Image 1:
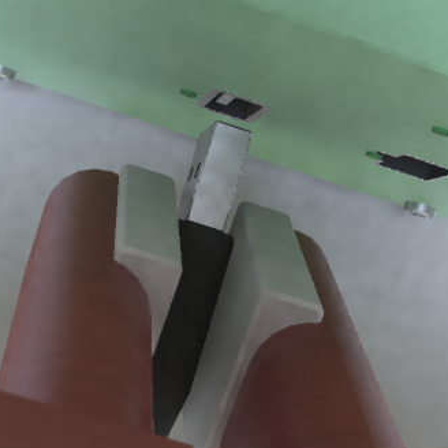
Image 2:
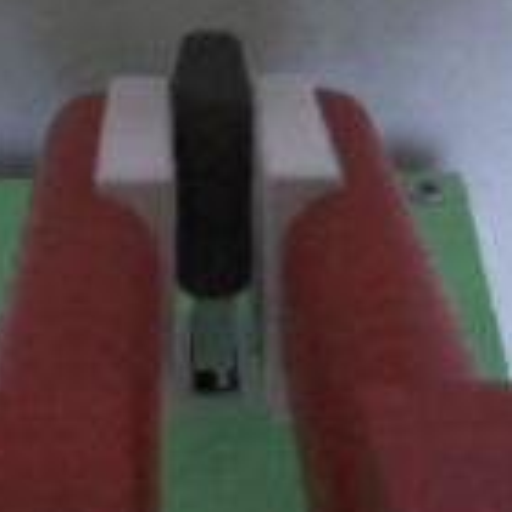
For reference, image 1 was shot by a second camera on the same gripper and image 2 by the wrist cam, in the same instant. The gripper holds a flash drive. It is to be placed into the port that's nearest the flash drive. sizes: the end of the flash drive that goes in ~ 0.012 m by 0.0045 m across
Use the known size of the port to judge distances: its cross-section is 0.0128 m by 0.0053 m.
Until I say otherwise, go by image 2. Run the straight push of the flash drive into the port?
Yes. It's lined up and straight, so push it straight in.
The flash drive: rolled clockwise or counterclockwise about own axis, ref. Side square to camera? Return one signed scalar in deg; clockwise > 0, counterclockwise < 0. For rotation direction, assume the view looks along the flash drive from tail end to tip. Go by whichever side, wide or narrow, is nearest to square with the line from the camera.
-1
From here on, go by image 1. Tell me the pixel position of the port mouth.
[232, 106]
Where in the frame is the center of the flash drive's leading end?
[226, 131]
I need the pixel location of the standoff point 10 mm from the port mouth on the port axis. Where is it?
[208, 188]
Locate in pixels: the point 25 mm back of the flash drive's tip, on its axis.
[165, 336]
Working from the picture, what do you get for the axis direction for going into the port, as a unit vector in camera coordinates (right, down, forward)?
[0.29, -0.96, 0.01]
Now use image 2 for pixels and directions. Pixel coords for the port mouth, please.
[213, 351]
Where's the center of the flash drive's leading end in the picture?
[212, 332]
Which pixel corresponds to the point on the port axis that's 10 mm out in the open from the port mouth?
[213, 287]
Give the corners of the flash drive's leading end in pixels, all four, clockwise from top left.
[191, 296], [230, 295], [234, 370], [193, 371]
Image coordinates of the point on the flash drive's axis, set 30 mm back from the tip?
[211, 117]
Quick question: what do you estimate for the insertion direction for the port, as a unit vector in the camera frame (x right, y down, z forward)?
[-0.02, 0.74, 0.67]
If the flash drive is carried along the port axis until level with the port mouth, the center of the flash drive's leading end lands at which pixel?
[212, 351]
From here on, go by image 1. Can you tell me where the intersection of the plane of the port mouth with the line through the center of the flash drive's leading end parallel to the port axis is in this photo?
[233, 107]
